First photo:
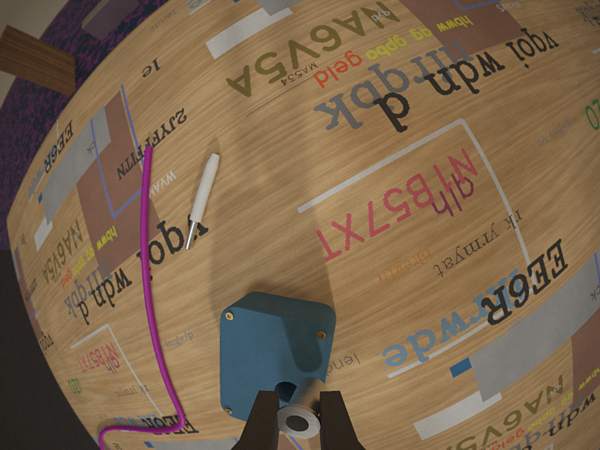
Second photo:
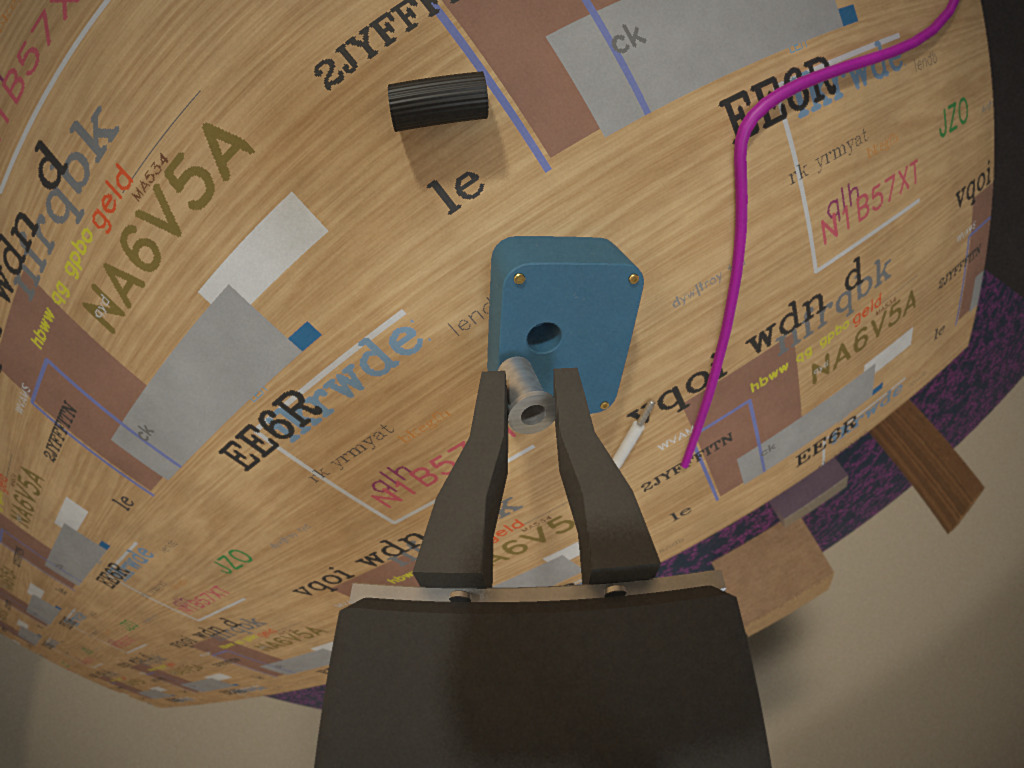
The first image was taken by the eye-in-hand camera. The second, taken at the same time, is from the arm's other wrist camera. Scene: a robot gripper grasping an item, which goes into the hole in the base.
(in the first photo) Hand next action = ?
Swing the item's back end 4° to the right, pivoting on its leading end. Shift the item 10.4 mm to the left and 11.8 mm away from the viewer. Then slide it straight in.
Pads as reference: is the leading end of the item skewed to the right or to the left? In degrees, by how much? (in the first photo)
15° right
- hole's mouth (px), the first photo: (287, 392)
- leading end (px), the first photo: (312, 388)
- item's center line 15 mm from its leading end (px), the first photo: (303, 408)
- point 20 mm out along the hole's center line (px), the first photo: (276, 417)
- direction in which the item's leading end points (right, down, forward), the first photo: [0.25, -0.02, 0.97]
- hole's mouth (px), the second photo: (544, 338)
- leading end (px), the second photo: (514, 370)
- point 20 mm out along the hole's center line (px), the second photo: (558, 370)
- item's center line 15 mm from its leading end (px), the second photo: (525, 396)
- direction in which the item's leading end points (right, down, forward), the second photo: [-0.25, -0.61, 0.75]
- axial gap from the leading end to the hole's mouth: 5.6 mm
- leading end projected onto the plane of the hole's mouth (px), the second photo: (512, 362)
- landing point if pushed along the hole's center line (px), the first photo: (313, 381)
